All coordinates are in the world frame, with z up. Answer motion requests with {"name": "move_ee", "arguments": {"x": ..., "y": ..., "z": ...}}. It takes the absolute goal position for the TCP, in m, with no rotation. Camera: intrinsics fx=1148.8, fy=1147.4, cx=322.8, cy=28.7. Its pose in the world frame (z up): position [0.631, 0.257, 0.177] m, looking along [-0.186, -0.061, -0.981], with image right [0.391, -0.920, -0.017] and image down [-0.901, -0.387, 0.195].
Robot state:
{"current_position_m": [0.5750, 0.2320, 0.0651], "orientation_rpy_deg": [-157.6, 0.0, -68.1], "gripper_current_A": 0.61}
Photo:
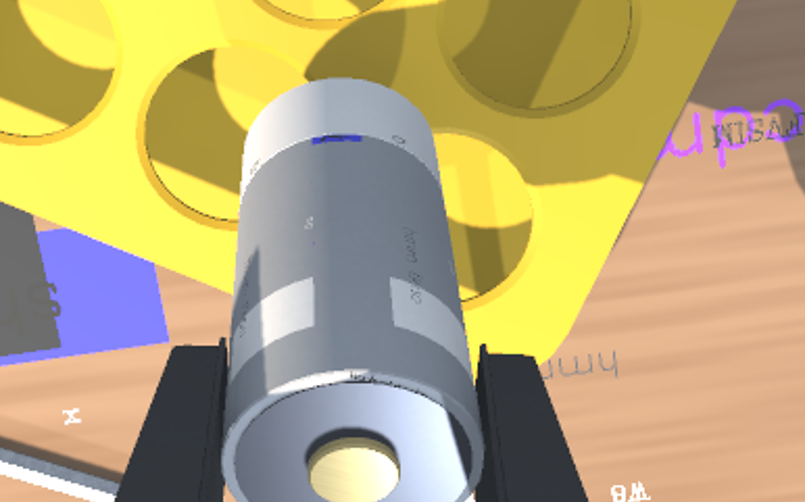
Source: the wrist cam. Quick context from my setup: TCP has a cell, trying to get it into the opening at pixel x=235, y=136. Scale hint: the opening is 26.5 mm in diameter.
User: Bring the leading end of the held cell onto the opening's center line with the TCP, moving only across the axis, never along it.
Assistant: {"name": "move_ee", "arguments": {"x": 0.5689, "y": 0.2458, "z": 0.0651}}

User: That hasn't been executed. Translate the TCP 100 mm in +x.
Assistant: {"name": "move_ee", "arguments": {"x": 0.6750, "y": 0.2320, "z": 0.0651}}
